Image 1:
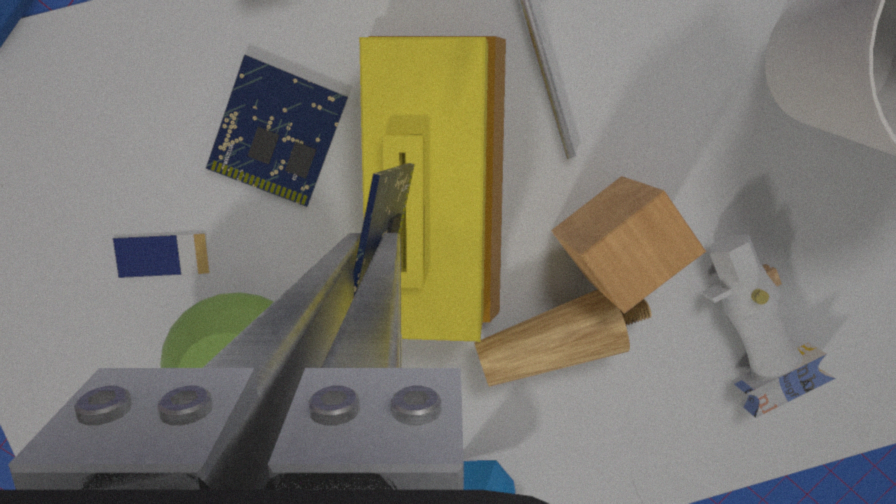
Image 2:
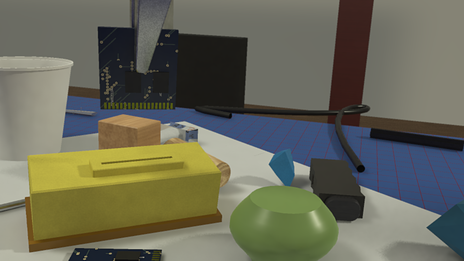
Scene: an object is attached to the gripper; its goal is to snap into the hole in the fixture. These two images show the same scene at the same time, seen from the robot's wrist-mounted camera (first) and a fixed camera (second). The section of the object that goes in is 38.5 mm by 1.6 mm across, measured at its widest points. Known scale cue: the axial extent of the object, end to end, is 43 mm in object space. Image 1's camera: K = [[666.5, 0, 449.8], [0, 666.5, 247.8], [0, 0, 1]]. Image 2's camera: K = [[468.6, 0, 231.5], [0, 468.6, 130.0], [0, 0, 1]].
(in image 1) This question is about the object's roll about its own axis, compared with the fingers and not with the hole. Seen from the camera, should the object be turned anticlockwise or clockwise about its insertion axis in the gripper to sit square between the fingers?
Anticlockwise
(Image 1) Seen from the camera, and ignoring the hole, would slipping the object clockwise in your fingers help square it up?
No
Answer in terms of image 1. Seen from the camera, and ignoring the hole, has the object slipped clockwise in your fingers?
Yes
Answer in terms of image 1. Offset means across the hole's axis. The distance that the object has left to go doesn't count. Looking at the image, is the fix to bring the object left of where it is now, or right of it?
The fix is to bring it left.
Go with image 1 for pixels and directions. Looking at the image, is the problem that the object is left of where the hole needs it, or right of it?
It's right of it.
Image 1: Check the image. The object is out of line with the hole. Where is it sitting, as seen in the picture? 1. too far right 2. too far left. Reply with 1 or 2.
1
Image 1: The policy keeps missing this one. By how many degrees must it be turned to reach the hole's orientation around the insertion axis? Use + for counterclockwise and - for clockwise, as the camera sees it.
12°
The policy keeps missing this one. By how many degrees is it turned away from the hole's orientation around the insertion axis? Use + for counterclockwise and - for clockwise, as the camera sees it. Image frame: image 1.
-12°
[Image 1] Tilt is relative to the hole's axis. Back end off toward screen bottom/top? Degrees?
Toward screen top, 2°
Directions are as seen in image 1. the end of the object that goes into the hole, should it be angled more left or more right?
left
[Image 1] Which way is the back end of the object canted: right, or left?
It's canted left.
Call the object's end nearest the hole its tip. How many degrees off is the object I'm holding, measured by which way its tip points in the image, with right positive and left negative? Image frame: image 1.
2°
